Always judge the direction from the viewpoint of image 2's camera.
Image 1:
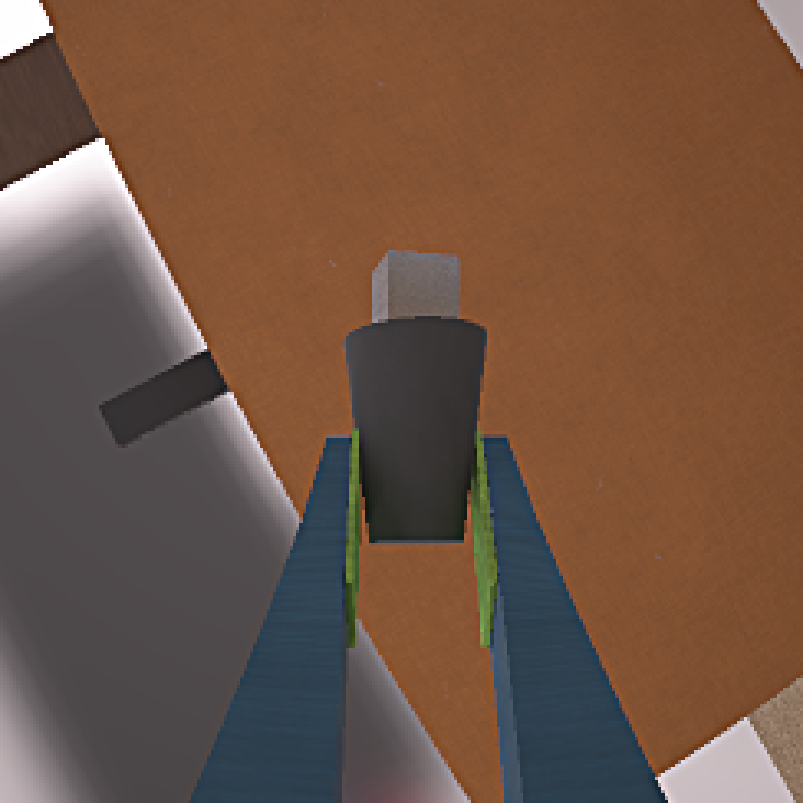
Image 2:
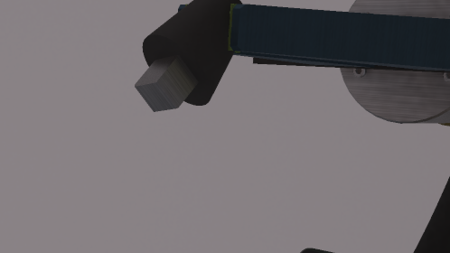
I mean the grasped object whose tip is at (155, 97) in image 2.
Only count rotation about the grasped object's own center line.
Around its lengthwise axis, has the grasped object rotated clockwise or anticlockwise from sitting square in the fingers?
anticlockwise
